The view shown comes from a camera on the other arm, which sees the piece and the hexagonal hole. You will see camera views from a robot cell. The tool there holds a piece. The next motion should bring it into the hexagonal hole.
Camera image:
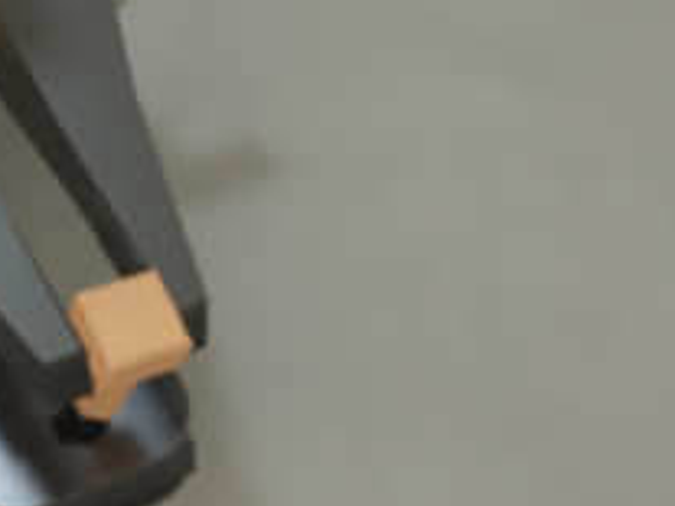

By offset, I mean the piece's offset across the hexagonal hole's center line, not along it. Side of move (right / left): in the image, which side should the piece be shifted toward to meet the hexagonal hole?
Left

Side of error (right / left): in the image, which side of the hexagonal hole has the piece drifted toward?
Right

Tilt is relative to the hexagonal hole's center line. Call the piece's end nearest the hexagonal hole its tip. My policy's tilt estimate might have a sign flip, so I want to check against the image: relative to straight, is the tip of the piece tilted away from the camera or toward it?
The tip is tilted away from the camera.

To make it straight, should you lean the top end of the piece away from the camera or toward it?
away

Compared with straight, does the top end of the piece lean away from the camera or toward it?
toward

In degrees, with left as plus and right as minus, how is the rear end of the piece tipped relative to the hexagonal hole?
-13.5°

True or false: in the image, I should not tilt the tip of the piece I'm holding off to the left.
True

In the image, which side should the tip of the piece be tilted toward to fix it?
Right
